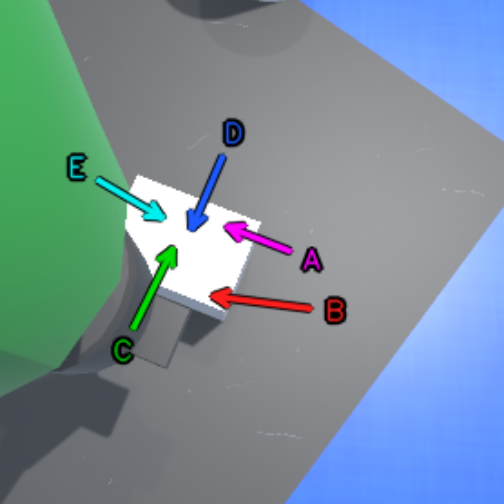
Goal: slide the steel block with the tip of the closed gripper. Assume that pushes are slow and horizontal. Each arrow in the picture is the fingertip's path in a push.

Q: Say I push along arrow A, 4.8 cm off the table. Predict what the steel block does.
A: It slides, and turns counterclockwise by about 10° (seen from above).

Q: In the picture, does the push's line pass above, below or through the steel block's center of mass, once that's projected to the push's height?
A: Above it

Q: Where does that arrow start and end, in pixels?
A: From (289, 251) to (228, 227)
